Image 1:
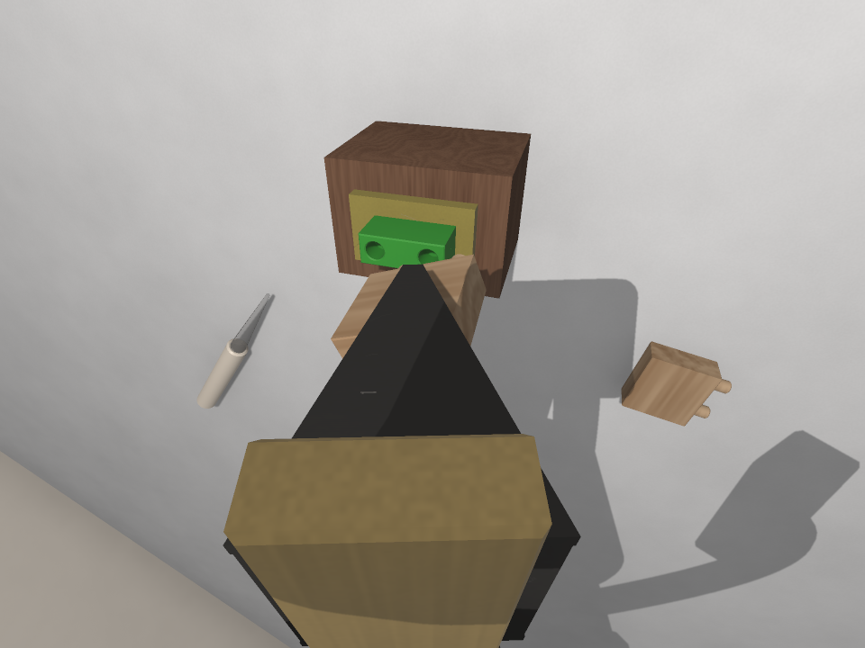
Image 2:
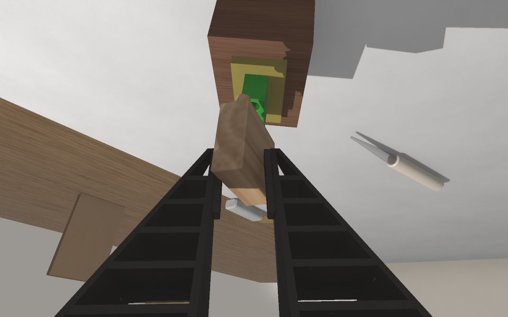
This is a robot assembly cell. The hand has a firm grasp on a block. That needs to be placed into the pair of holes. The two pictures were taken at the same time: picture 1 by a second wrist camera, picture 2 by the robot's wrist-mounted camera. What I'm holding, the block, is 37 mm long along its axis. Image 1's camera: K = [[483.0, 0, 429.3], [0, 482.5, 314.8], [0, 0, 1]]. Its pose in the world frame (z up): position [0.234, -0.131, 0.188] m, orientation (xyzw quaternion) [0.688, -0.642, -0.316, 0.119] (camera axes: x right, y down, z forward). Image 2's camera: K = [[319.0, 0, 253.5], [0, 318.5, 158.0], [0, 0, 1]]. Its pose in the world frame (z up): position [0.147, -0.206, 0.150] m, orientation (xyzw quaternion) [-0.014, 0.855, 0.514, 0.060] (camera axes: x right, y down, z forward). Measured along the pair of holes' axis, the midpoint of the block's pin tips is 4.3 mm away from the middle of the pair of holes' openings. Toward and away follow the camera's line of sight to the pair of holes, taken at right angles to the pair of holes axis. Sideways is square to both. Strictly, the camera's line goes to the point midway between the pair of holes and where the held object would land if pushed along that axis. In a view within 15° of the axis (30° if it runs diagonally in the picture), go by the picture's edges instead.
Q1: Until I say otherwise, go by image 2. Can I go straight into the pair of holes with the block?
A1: Not yet. Tilt the block's rear end 3° to the left and 2° further from the camera, pivoting on its tip. Turn it 20° clockwise, as seen from its rear end. Move the block 1 mm to the right and 12 mm further from the camera. Then push it straight in.
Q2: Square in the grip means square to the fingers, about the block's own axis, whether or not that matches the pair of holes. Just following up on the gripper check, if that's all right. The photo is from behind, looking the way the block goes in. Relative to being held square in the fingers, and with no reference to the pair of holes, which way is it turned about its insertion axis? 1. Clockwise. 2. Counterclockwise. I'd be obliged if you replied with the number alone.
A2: 2
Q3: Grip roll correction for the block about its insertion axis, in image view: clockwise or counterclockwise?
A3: clockwise
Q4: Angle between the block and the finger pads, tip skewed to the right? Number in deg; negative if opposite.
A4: 5
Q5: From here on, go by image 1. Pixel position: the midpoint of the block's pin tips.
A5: (433, 266)
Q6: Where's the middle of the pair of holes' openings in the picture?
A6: (400, 255)
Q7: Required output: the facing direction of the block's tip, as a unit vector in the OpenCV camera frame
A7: [0.25, -0.62, 0.75]
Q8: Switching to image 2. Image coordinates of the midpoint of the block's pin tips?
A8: (251, 110)
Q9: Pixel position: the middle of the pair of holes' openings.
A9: (253, 118)
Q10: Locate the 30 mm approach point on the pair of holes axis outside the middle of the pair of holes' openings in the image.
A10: (244, 176)
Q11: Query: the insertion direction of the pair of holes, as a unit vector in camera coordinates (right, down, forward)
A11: [0.12, -0.88, 0.46]
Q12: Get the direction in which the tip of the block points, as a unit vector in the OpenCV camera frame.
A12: [0.06, -0.86, 0.50]
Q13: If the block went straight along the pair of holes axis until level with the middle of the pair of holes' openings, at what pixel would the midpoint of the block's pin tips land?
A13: (252, 102)
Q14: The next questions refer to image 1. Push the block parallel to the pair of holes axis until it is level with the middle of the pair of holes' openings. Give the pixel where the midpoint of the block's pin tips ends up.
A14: (437, 259)
